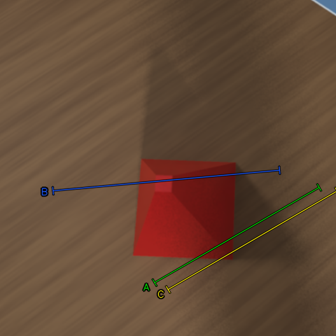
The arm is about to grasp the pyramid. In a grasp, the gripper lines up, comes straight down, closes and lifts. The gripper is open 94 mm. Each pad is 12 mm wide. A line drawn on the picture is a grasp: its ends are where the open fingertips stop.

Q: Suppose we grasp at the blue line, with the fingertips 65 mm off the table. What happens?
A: It's held firmly, and lifts cleanly.
